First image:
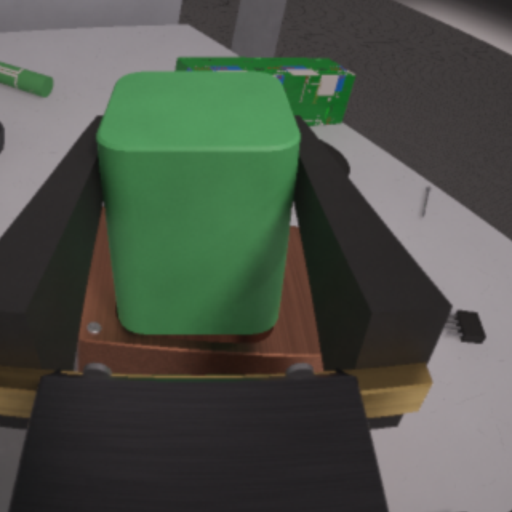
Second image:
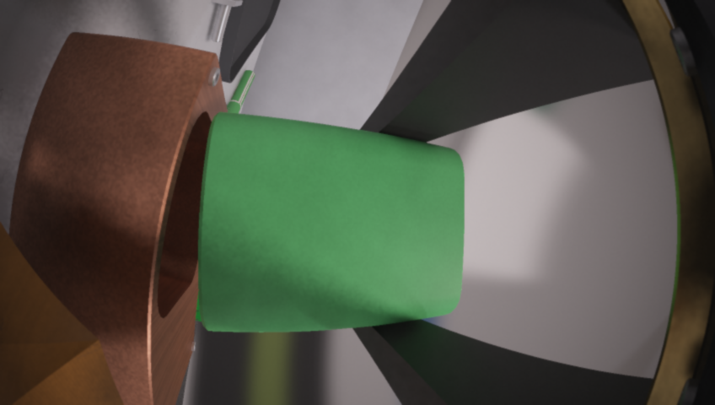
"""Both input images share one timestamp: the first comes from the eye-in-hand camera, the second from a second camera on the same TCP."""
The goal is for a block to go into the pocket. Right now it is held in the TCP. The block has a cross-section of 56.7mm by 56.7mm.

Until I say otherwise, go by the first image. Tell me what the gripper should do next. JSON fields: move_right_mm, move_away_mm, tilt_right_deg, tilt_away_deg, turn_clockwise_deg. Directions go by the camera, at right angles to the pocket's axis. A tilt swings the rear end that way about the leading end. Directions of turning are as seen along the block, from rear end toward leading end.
{"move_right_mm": -1.4, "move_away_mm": 7.6, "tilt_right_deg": 9, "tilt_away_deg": 1, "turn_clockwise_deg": -3}
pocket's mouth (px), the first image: (194, 283)
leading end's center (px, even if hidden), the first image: (198, 280)
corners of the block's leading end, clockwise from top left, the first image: (133, 235), (263, 235), (278, 333), (118, 333)
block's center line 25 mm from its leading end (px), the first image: (198, 228)
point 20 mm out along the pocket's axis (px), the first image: (202, 245)
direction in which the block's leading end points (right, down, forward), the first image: [0.00, 0.88, 0.48]
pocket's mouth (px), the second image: (192, 214)
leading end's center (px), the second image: (214, 221)
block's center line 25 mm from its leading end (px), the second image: (290, 225)
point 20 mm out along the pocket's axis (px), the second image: (247, 227)
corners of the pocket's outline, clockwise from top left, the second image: (202, 98), (223, 148), (195, 278), (155, 331)
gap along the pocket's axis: 9.0 mm
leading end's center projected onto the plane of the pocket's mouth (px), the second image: (188, 214)
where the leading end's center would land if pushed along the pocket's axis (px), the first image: (194, 296)
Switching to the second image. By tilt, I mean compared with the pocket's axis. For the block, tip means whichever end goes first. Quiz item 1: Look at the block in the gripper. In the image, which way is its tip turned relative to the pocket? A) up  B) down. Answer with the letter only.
B
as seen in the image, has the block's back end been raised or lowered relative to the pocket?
it's been raised.
